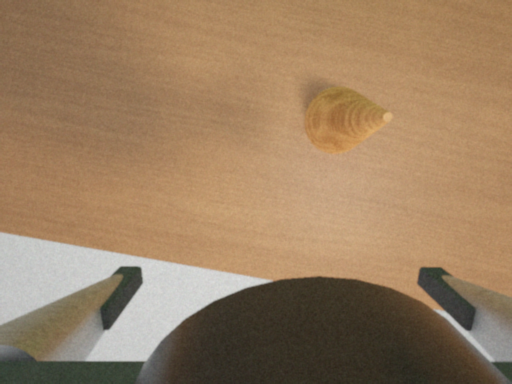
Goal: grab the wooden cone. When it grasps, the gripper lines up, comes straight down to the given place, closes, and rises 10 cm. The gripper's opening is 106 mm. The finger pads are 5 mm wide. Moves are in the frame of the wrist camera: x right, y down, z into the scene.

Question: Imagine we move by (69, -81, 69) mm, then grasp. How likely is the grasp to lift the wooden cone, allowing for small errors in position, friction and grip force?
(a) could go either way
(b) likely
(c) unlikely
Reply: b

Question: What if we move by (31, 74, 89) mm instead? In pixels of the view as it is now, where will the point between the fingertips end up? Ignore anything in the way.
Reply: (311, 338)

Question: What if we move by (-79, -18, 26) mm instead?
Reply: (111, 222)

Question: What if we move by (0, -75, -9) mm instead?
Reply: (283, 70)
